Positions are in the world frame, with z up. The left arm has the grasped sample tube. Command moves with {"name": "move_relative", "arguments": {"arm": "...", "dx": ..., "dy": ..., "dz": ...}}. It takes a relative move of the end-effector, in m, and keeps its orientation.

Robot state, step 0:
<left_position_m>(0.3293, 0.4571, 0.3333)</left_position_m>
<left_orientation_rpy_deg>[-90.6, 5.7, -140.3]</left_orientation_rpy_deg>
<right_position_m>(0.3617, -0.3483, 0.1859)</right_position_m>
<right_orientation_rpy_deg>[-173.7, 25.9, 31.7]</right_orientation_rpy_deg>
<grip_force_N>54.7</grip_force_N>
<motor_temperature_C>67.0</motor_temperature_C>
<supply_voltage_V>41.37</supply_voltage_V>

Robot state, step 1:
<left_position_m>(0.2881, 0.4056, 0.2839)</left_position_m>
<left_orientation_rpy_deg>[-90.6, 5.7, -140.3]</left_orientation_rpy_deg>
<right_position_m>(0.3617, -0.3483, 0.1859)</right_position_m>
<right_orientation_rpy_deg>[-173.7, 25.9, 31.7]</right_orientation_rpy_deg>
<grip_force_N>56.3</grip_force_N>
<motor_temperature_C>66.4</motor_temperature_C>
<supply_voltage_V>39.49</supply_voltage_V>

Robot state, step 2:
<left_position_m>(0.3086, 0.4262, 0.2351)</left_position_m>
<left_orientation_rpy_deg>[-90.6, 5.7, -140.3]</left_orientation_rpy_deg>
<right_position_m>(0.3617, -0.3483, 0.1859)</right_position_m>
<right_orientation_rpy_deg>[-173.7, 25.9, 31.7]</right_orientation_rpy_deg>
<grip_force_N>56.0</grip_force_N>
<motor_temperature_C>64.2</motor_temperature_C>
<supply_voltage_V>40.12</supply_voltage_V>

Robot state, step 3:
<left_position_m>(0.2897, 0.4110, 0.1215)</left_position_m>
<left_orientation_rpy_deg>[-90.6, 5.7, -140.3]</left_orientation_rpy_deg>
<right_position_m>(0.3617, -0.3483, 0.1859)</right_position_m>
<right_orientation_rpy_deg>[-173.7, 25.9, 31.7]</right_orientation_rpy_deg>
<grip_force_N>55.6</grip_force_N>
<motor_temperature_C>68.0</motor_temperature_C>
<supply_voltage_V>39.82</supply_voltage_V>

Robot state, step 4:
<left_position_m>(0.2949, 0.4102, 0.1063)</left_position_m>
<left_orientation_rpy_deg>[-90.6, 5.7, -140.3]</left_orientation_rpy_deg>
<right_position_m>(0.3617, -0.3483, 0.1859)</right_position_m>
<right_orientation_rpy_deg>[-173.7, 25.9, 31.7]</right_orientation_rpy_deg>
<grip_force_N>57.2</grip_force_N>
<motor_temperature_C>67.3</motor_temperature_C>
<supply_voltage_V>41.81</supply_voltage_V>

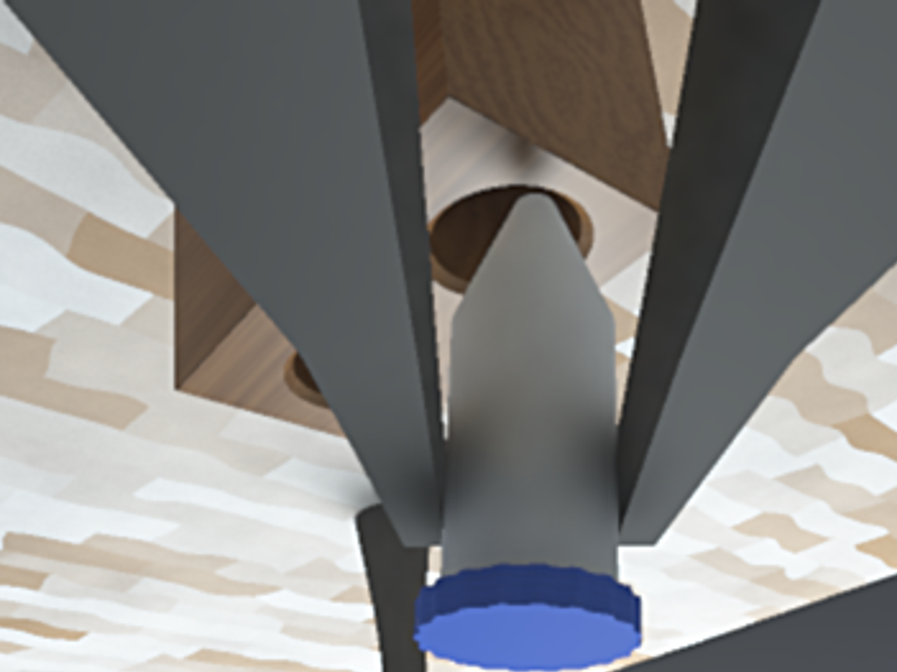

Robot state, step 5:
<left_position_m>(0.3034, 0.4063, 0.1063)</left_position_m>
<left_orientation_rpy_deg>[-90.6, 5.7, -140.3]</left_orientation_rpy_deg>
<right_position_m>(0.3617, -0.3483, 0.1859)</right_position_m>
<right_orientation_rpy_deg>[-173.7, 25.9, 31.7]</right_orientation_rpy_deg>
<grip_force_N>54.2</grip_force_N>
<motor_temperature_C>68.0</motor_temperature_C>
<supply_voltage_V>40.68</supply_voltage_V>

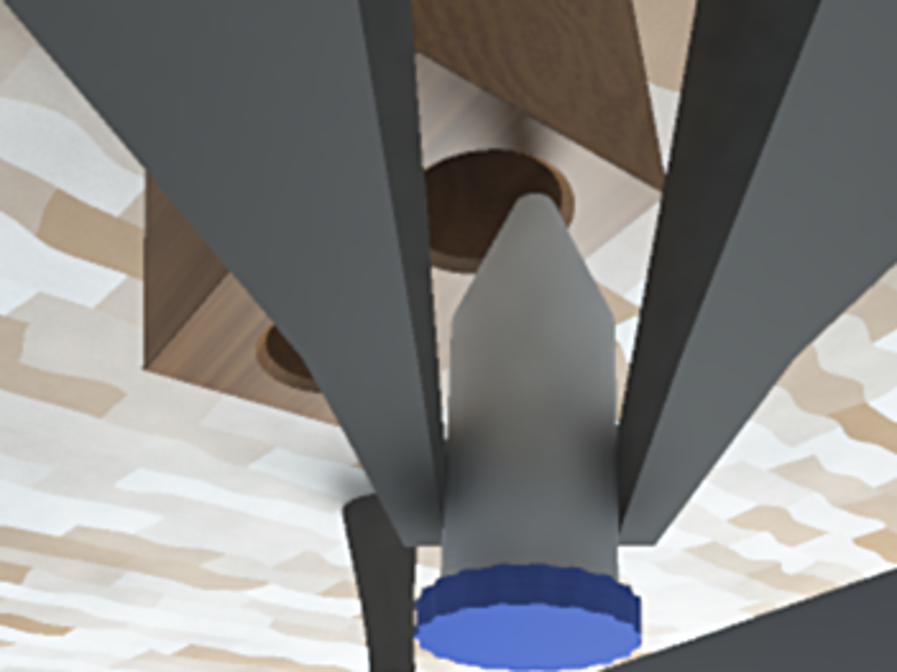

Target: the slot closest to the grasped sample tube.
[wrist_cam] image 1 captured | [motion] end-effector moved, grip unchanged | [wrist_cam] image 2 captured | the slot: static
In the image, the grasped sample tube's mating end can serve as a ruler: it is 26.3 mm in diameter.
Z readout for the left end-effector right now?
0.1063
